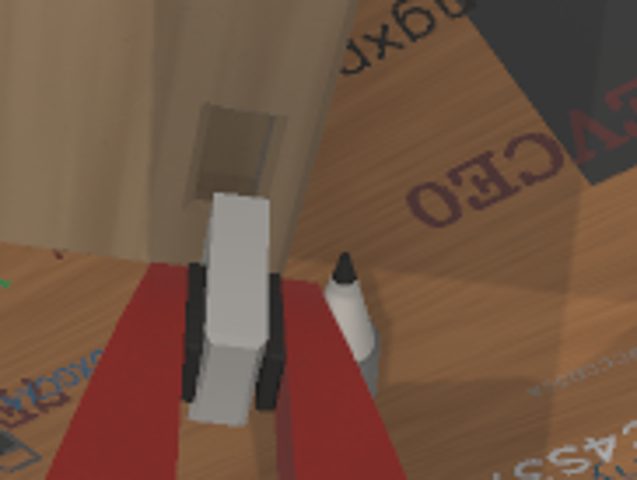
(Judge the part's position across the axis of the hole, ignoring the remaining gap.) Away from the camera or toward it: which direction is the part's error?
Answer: Toward the camera.
